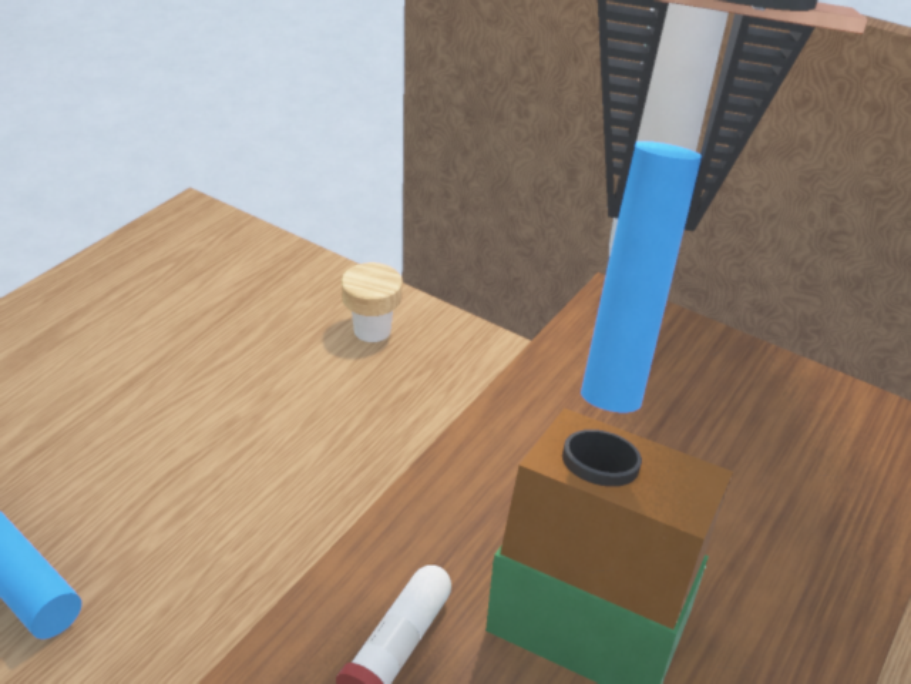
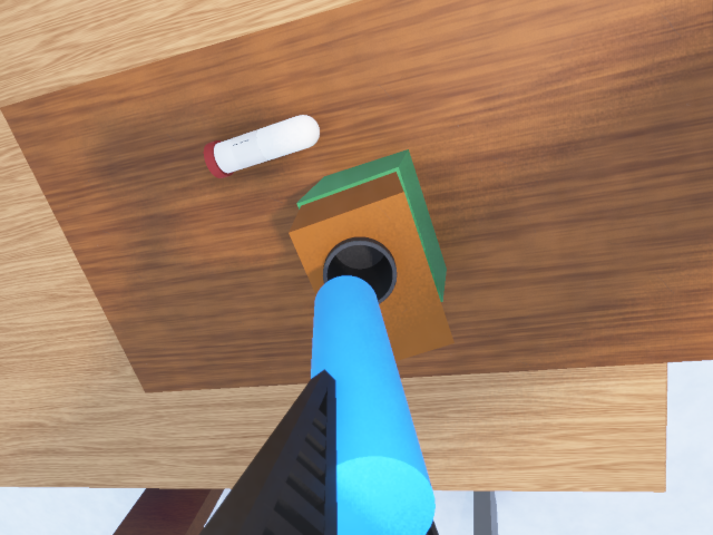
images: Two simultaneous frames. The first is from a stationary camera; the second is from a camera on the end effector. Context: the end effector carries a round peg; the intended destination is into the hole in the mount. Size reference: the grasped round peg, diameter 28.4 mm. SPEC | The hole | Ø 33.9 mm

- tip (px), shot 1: (611, 397)
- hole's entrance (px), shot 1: (603, 451)
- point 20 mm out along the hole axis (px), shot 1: (612, 417)
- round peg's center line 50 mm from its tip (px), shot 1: (633, 298)
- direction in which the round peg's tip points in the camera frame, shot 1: [-0.15, 0.91, 0.39]
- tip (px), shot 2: (346, 305)
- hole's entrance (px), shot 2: (359, 276)
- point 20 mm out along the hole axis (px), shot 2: (359, 292)
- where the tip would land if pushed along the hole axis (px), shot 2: (347, 276)
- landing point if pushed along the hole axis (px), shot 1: (595, 456)

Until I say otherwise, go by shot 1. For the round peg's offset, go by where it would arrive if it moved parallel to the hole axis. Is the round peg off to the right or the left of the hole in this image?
The left

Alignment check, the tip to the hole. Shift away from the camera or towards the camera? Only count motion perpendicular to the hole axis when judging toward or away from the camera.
away

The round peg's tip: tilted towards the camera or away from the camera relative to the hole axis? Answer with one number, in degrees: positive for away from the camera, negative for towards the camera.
-5.6

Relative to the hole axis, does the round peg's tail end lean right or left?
left

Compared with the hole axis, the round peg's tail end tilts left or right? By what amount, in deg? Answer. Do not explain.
left, 1.5°
